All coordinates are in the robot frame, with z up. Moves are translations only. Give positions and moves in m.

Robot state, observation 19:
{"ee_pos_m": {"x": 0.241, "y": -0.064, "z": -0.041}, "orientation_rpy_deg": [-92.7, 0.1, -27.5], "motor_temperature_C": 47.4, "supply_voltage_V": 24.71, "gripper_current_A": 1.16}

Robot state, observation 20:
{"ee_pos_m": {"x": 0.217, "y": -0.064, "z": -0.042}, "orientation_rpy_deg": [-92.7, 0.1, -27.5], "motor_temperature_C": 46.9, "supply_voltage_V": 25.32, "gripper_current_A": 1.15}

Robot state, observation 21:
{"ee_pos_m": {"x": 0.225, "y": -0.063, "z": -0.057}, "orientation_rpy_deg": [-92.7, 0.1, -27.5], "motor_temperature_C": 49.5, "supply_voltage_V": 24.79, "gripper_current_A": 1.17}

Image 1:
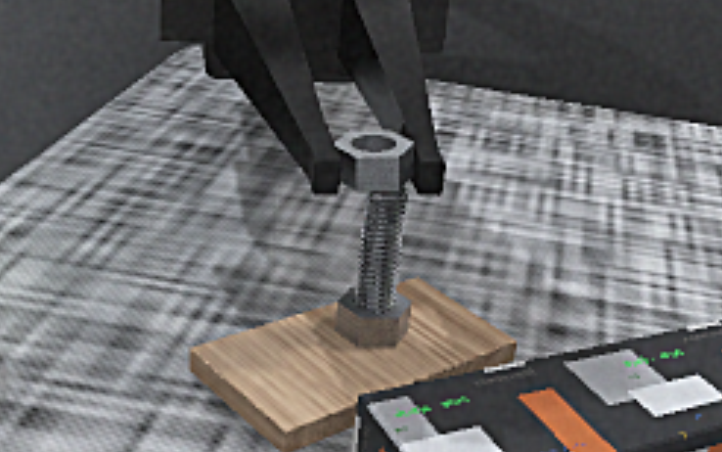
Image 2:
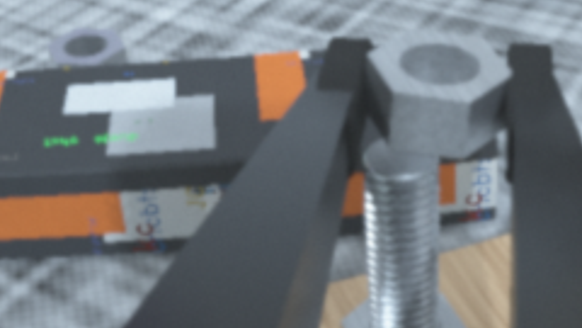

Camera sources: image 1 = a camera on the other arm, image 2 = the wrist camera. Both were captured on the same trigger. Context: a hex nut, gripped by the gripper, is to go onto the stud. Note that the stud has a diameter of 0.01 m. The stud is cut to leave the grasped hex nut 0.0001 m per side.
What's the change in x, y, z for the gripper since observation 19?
{"x": -0.016, "y": 0.001, "z": -0.016}

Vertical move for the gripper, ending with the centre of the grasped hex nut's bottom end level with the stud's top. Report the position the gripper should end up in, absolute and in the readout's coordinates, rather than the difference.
{"x": 0.225, "y": -0.063, "z": -0.061}

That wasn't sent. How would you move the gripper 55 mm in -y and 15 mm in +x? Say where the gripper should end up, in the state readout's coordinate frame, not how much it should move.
{"x": 0.240, "y": -0.118, "z": -0.057}
